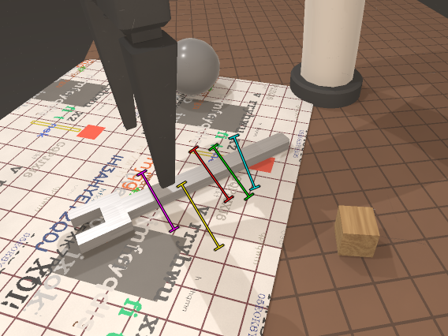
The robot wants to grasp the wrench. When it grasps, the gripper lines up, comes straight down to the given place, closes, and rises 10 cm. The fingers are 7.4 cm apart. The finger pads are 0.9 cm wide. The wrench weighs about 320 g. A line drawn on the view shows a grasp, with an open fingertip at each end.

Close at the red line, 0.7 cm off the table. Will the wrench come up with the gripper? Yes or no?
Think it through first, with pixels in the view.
Open fingertips: (193, 149) and (228, 199)
Way in: clear.
The fingers overlap it by 0.3 cm from their tips.
Width at the pads: 1.6 cm
Once gripped, the pads press on it head-on.
Weight: about 320 g
Center of mass: (185, 183), 2.4 cm horizontally from the middle of where it's gripped
The pads can hold that.
Answer: Yes
